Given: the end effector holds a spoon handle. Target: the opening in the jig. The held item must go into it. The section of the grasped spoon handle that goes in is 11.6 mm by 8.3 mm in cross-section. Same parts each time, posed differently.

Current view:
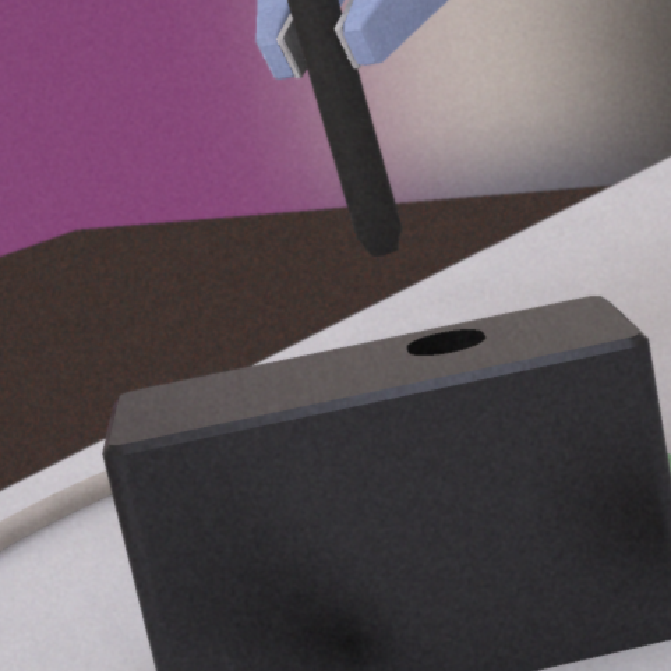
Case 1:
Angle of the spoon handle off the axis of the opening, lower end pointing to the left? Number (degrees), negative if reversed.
-4.4

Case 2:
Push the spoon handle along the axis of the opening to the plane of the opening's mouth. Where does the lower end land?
(404, 351)

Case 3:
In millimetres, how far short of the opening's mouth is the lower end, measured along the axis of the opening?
19.1 mm

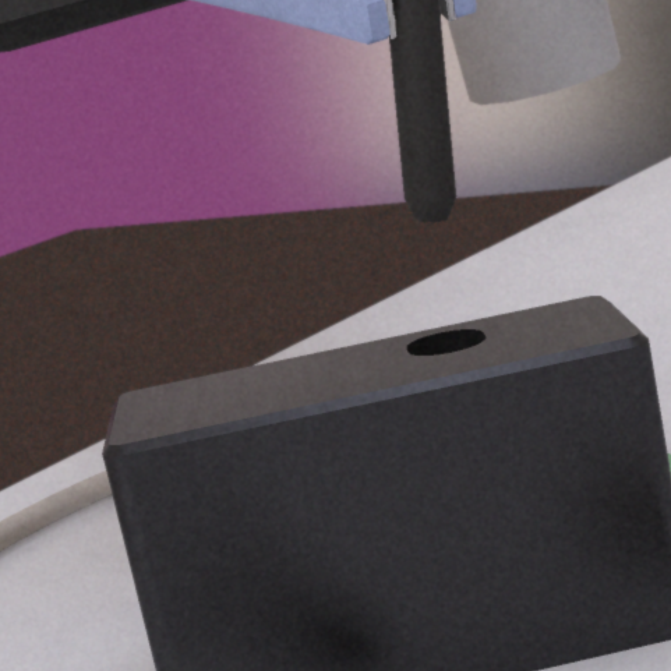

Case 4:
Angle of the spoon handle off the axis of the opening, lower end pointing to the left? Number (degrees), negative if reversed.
+5.6

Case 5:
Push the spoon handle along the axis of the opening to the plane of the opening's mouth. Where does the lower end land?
(455, 340)

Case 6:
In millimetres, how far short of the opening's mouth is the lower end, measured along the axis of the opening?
22.6 mm

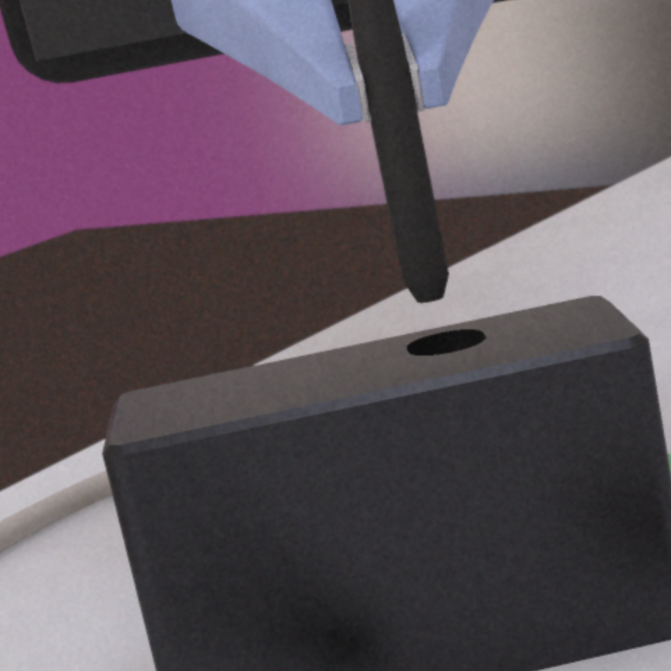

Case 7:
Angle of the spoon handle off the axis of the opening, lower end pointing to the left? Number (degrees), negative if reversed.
-0.2

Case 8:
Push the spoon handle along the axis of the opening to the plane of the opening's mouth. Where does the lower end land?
(438, 343)

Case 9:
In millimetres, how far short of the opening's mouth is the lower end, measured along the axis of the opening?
8.6 mm

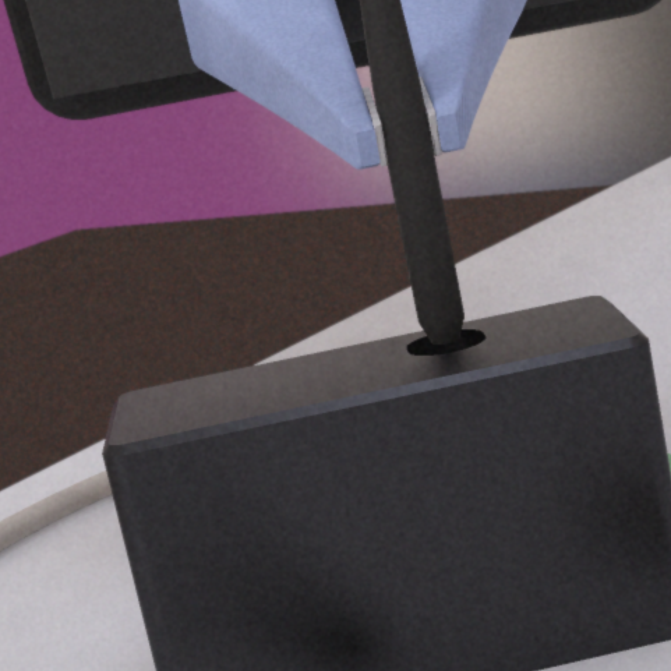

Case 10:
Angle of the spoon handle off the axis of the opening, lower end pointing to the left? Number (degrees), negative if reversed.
0.0

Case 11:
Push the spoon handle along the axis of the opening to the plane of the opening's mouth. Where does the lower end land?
(445, 342)

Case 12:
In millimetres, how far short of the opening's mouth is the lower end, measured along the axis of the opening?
0.5 mm

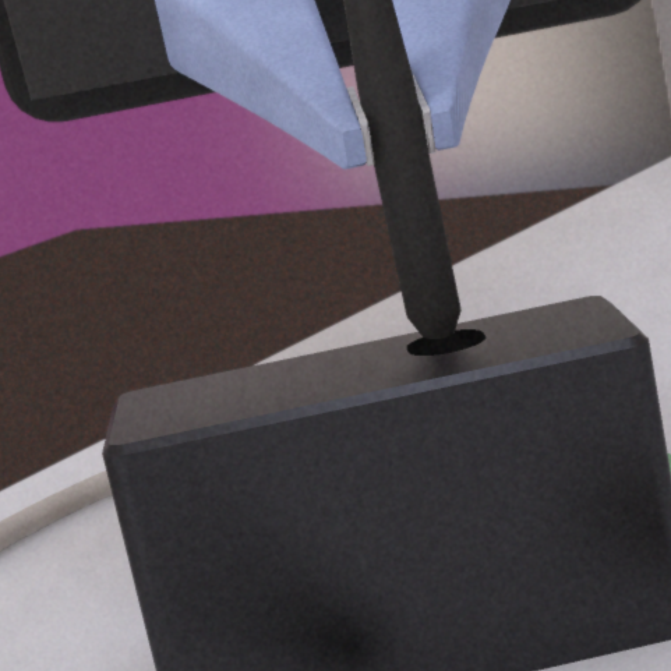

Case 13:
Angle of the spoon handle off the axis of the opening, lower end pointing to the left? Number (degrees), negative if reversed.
-0.9

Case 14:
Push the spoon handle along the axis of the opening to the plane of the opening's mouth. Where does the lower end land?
(439, 341)

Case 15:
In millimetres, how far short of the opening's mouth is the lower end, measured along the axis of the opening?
1.5 mm

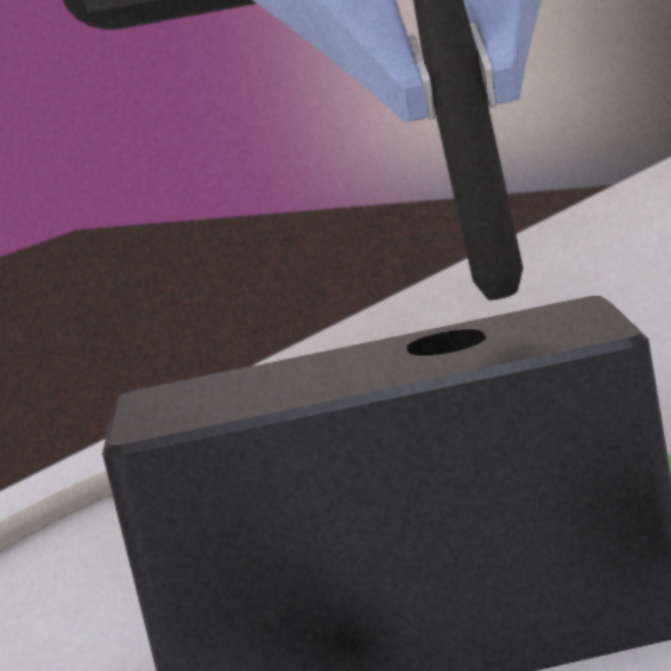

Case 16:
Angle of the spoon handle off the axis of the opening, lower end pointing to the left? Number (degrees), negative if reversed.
-1.8

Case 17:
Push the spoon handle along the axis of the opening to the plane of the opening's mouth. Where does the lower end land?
(508, 328)

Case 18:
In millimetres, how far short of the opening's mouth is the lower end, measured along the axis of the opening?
6.2 mm

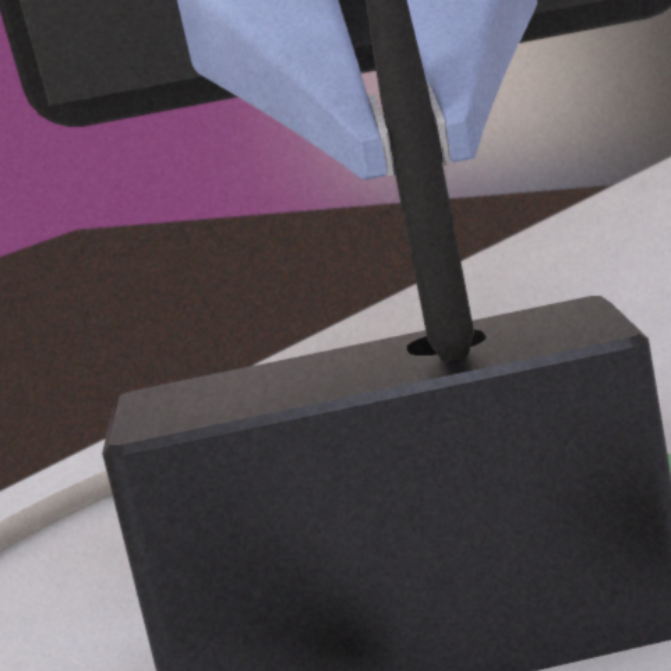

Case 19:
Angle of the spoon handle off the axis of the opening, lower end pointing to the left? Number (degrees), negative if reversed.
0.0

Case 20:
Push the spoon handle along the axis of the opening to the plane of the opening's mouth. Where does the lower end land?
(454, 356)

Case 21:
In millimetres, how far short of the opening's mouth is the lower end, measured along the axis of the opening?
0.2 mm

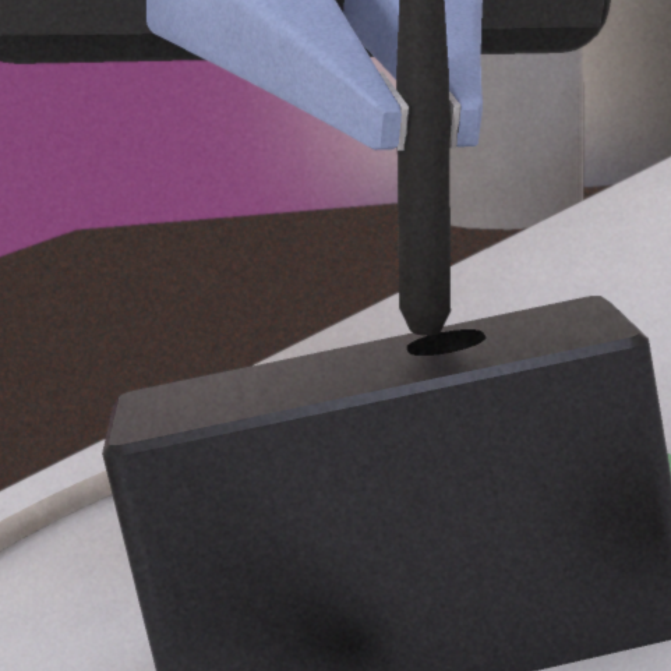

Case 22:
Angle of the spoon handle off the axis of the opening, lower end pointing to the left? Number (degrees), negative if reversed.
+10.3

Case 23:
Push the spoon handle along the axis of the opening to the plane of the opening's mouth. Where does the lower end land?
(427, 343)

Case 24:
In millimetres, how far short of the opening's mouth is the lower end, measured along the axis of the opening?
2.2 mm
